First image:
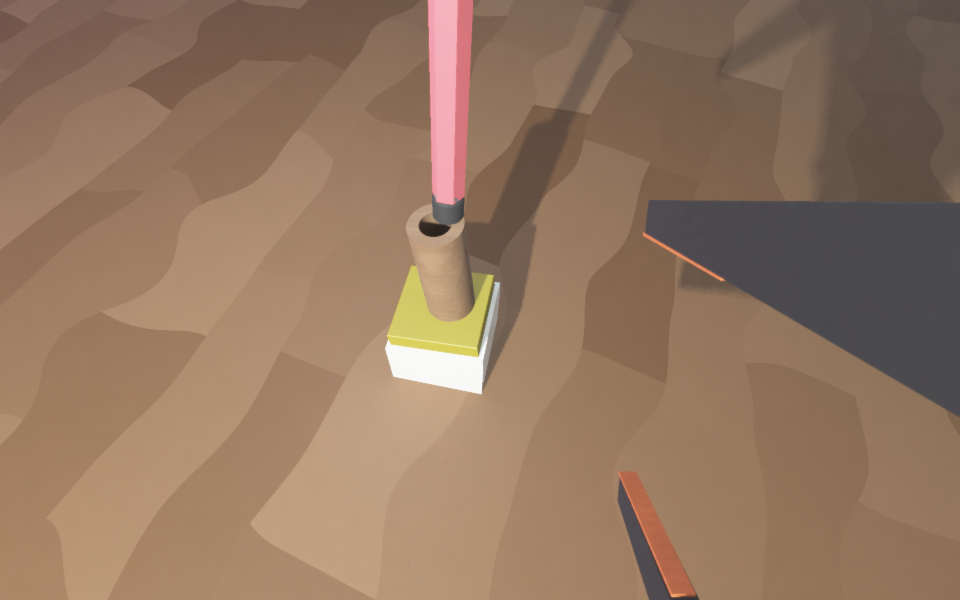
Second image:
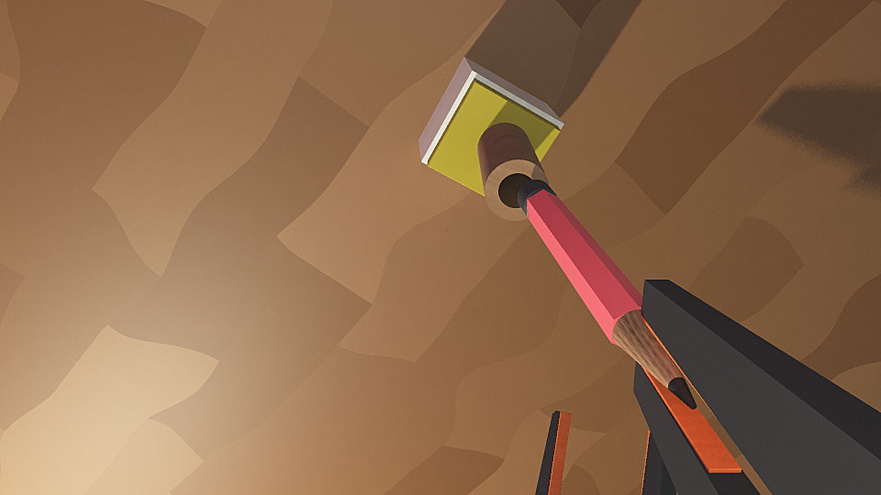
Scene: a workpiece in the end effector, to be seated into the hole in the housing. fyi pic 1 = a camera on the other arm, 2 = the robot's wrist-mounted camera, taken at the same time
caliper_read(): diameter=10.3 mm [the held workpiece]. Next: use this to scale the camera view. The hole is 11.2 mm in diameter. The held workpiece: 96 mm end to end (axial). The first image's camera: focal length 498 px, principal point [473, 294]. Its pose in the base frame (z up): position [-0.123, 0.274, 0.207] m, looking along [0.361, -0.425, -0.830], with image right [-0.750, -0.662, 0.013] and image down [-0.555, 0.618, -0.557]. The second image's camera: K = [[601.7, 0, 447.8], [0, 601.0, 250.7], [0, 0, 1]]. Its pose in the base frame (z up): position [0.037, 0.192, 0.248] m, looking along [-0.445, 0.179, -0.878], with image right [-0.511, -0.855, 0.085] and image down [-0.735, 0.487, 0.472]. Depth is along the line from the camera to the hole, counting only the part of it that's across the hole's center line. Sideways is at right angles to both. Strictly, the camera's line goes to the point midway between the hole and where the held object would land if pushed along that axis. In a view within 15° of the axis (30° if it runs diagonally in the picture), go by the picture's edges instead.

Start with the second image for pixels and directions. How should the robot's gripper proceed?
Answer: Tilt the workpiece's rear end 7 deg to the left and 3 deg toward the viewer, pivoting on its leading end. Shift the workpiece 4.3 mm to the left and 2.0 mm toward the viewer. Then guide it straight in.
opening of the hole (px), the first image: [435, 224]
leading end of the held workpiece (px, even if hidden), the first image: [448, 216]
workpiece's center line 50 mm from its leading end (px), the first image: [449, 69]
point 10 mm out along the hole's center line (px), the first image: [430, 202]
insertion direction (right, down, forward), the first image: [0.08, 0.57, 0.82]
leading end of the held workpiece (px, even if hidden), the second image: [533, 194]
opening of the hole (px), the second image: [516, 190]
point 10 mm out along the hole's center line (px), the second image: [520, 202]
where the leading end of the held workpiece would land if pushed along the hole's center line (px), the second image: [532, 191]
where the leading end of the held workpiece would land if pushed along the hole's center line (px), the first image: [449, 221]

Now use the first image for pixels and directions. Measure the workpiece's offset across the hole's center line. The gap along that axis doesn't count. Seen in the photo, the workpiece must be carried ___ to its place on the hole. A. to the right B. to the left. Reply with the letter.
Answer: B

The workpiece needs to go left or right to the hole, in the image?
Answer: Left

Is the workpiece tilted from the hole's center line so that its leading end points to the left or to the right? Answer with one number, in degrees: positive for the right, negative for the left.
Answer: -8

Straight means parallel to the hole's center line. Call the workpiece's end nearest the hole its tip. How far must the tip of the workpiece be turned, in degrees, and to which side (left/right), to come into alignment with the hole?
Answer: 8 degrees, right
